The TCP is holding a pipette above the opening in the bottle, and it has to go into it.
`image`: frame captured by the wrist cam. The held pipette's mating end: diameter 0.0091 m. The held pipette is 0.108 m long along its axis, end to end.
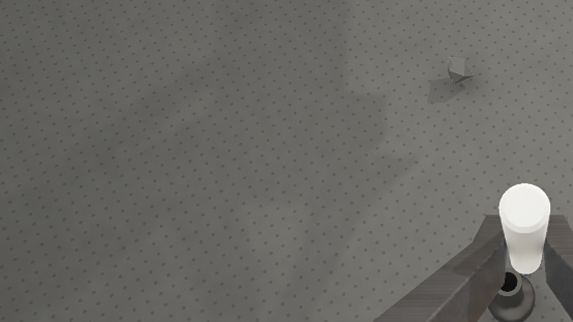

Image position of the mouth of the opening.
(507, 281)

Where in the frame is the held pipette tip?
(526, 273)

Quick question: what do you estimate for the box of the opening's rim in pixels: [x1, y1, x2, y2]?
[497, 271, 517, 291]

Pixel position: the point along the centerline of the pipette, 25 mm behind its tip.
(525, 265)

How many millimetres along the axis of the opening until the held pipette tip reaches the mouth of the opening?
Can't tell exactly from nearly end-on: about 25 to 49 mm. A side view would settle it.

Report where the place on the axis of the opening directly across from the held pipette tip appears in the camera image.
(504, 269)

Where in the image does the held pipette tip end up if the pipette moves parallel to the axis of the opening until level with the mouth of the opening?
(526, 286)

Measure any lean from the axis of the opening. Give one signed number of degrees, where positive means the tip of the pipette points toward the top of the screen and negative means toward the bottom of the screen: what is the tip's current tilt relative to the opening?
4

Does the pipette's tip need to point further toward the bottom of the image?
Yes

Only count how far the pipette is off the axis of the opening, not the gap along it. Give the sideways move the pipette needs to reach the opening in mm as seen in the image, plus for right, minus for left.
-8.8 mm

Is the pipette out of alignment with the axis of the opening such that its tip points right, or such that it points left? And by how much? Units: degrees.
0 degrees

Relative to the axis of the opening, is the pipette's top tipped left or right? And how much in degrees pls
0 degrees

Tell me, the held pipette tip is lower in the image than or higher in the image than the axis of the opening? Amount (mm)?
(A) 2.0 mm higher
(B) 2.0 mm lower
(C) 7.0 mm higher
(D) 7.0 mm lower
B

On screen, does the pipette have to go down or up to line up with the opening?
Up

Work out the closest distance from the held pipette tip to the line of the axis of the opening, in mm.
9.1
